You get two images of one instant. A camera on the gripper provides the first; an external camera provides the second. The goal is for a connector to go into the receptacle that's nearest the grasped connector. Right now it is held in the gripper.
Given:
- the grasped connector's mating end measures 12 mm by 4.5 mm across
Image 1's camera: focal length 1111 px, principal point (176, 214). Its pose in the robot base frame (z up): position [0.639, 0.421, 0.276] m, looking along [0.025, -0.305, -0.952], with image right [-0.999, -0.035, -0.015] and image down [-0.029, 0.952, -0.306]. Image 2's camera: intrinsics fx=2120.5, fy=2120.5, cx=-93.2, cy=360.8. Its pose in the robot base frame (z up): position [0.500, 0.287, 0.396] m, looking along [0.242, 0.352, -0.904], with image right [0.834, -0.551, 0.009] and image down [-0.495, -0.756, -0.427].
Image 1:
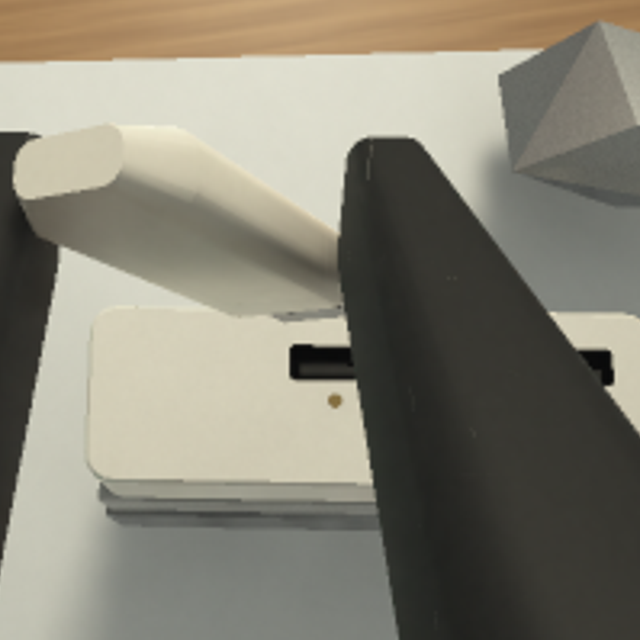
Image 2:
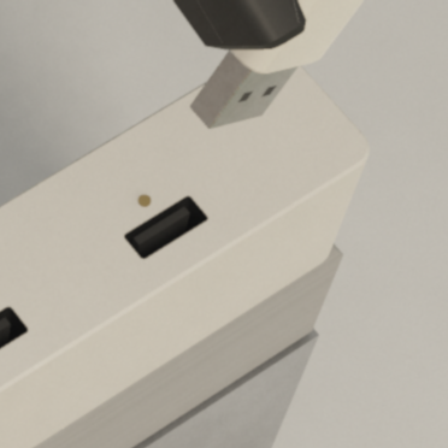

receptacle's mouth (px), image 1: (334, 363)
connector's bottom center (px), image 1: (329, 299)
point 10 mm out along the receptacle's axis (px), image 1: (343, 349)
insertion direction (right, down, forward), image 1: [0.02, 0.31, 0.95]
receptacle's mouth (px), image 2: (166, 227)
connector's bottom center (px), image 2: (225, 111)
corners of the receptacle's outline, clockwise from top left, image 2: (121, 235), (189, 194), (209, 219), (142, 260)
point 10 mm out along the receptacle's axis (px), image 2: (174, 194)
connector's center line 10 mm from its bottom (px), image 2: (263, 59)
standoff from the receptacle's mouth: 31 mm
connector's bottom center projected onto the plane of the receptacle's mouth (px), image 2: (195, 222)
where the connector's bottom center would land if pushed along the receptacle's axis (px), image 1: (304, 350)
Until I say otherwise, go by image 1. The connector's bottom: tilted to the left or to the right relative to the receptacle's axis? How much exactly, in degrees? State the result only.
29° right
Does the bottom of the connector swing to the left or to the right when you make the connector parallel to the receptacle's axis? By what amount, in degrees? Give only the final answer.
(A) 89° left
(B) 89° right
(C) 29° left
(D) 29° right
C
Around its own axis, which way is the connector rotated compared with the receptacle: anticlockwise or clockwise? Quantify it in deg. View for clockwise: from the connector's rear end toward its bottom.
0°
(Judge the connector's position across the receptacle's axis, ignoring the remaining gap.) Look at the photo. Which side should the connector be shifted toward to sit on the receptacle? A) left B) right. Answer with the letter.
B
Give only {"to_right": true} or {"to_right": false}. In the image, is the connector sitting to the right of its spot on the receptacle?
{"to_right": false}
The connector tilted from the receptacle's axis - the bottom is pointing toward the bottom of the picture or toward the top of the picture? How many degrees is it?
0°
